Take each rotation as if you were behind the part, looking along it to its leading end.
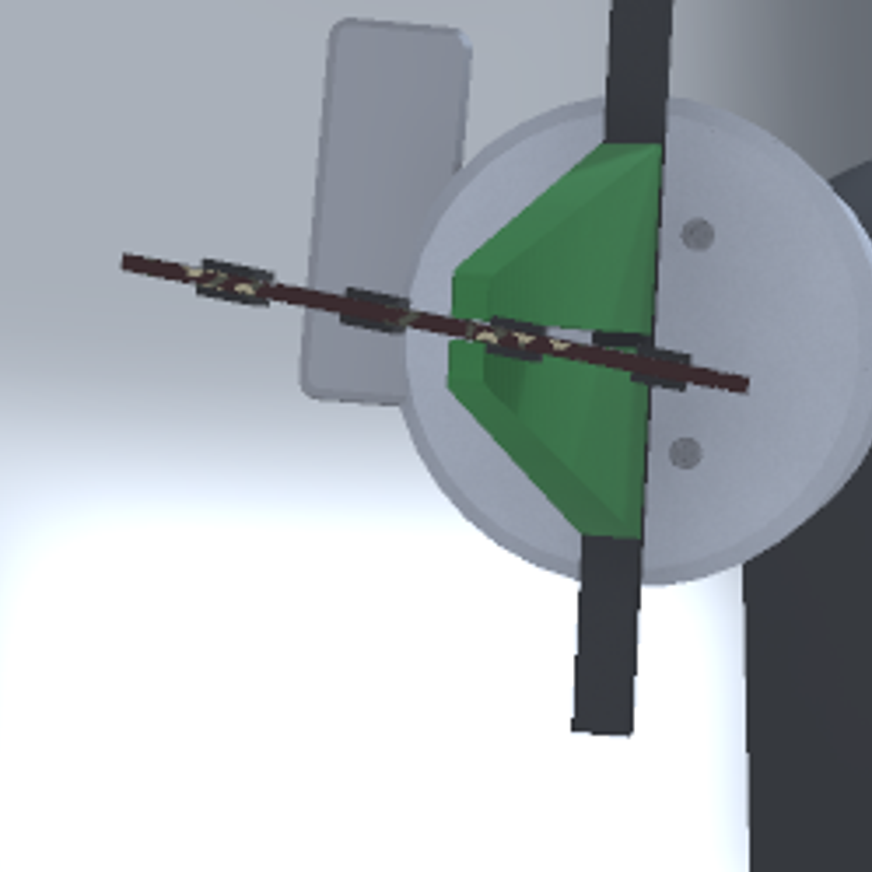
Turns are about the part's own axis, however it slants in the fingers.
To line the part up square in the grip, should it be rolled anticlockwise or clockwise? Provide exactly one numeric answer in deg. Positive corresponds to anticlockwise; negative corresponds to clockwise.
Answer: -8.2
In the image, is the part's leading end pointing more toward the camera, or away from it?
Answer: toward
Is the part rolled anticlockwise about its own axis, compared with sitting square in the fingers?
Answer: yes
